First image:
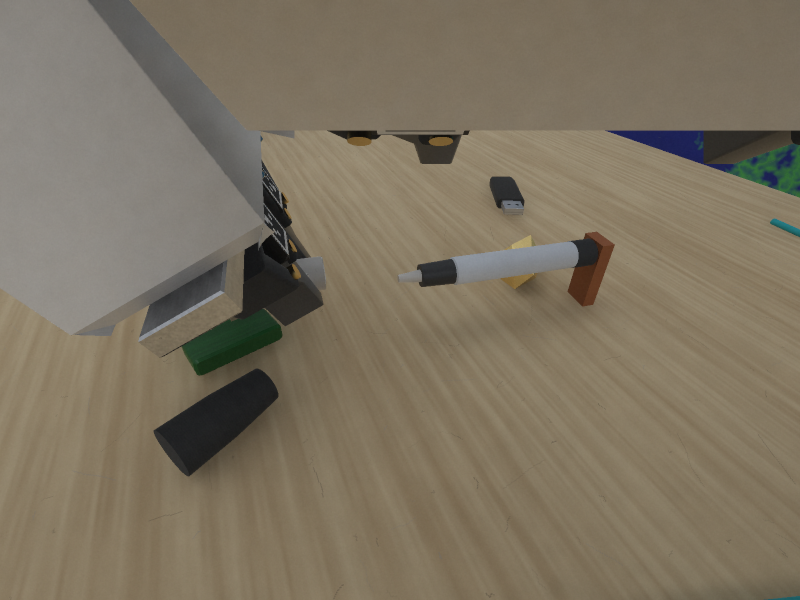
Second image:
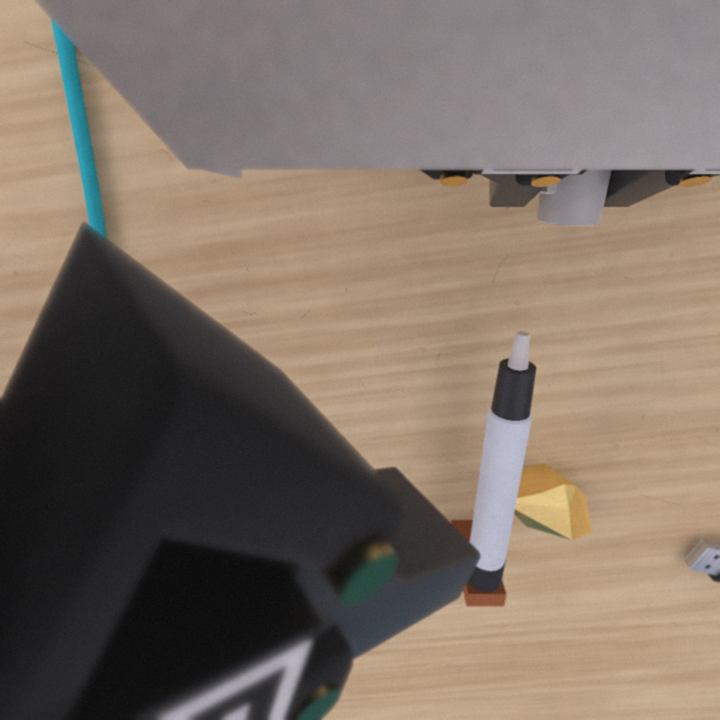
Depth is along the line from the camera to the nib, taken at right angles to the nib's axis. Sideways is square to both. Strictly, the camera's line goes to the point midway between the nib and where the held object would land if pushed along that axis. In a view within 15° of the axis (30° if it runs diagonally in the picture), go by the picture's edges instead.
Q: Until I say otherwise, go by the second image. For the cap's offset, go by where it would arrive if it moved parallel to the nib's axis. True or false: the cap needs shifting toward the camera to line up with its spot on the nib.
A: False

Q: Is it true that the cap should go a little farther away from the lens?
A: Yes

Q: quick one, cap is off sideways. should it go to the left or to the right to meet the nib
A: to the left

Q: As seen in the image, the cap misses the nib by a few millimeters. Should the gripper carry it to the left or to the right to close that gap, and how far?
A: To the left, 5.2 mm

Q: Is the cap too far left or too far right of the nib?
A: right
